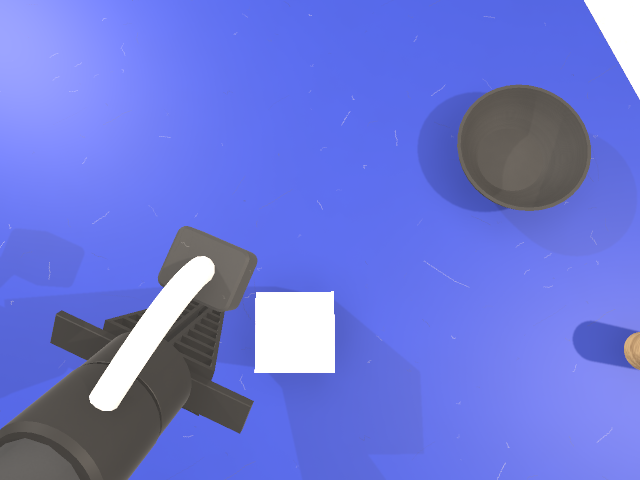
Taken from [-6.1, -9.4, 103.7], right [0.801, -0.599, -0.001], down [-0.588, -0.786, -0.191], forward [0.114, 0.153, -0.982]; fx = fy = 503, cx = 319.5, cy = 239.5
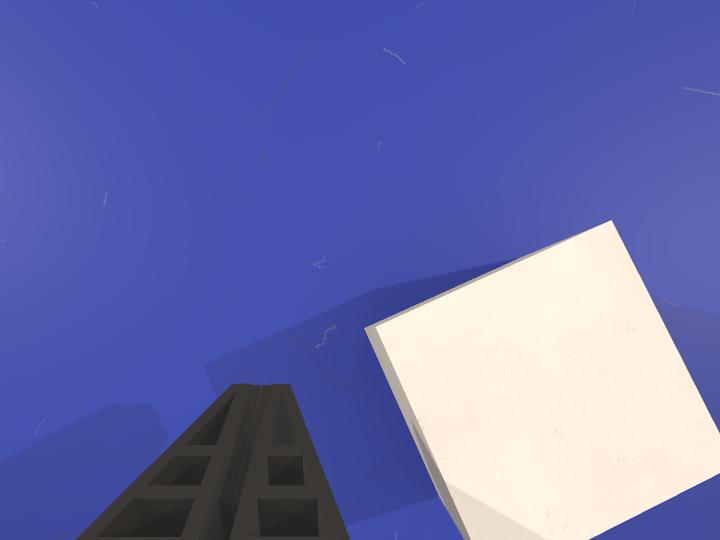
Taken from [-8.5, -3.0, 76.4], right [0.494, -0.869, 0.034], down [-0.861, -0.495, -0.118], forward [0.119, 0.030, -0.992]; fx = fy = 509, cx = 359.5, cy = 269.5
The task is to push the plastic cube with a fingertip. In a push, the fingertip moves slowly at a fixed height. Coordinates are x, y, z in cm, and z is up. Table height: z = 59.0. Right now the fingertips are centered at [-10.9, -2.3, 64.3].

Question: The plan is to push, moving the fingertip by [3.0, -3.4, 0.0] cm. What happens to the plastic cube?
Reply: It slides, and turns clockwise by about 10° (seen from above).

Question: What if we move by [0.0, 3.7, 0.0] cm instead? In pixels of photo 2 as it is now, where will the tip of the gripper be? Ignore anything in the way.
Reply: [124, 329]

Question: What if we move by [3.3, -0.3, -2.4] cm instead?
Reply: [344, 297]

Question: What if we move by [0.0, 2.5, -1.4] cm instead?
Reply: [187, 351]

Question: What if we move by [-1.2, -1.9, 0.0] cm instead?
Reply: [308, 498]

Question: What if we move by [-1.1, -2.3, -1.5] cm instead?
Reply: [329, 482]

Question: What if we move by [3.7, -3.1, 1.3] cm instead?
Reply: [468, 336]

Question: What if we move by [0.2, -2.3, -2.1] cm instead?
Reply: [350, 432]
